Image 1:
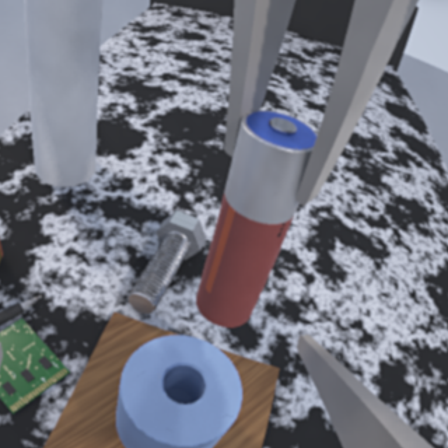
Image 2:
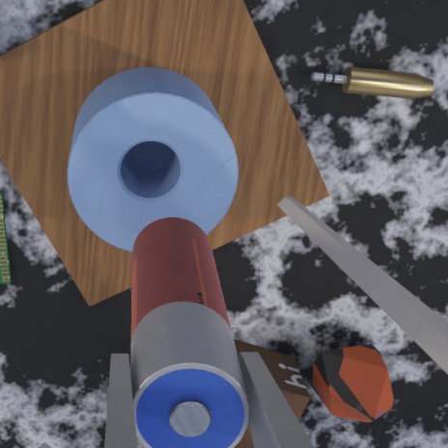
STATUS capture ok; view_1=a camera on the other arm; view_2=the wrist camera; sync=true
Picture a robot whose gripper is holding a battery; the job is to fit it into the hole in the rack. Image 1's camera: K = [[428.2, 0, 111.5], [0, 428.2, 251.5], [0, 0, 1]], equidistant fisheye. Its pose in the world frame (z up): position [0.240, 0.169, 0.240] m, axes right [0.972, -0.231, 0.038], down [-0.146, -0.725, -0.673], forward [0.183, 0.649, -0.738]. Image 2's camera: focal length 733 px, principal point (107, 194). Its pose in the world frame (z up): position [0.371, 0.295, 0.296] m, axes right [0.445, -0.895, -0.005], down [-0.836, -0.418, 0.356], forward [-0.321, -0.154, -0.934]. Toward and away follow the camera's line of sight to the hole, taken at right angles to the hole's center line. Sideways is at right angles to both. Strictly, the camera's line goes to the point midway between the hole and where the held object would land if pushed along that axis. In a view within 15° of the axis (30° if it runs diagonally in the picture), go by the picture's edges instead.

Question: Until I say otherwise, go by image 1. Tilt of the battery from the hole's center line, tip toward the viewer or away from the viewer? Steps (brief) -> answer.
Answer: If it were straight, the battery would be seen about 39° from end-on
It's seen about 41° from end-on
Its rear end leans 41 - 39 = 2° away from the viewer, so its tip points toward the viewer
So: Toward

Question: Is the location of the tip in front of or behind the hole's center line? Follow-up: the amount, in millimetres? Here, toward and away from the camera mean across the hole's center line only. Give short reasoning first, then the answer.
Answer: Image 1: tip at (224, 304), hole at (184, 383)
Image 2: tip at (171, 253), hole at (150, 171)
Let g be the gap along the axis, d the offset away from image 1's camera, and s the offset to the right in image 1
s ≈ 2.2 mm
In image 1 it looks 31.2 mm out along the axis: 0.46 g + 0.89 d - 0.01 s = 31.2
In image 2 it looks 22.5 mm out along the axis: 0.33 g - 0.92 d - 0.23 s = 22.5
Solving: g = 68.6 mm, d = -0.4 mm
So: 0.4 mm in front

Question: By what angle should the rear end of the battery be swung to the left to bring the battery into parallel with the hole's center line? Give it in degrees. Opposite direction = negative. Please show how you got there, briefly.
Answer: Tip at (224, 304)
50 mm back along its center line: (263, 191)
If it were straight, that would be at (265, 196)
The difference has a component of 3.4 px to the left
At about 3.6 px/mm, that's 3.4 / 3.6 = 0.9 mm
Its rear end leans asin(0.9 / 50) = 1° that way, so its tip points to the right
So: -1
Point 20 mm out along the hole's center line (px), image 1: (192, 364)
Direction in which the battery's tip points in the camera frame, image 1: [-0.04, 0.70, 0.71]
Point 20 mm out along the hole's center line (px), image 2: (153, 190)
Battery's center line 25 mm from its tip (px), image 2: (176, 297)
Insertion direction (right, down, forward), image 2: [0.01, -0.36, 0.93]
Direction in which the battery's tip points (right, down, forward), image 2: [0.04, -0.33, 0.94]
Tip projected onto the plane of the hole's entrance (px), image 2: (156, 169)
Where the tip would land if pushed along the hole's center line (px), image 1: (188, 385)

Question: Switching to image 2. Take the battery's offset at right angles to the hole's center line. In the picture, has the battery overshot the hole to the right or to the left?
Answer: It has overshot to the right.

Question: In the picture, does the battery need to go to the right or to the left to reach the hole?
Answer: It needs to go to the left.
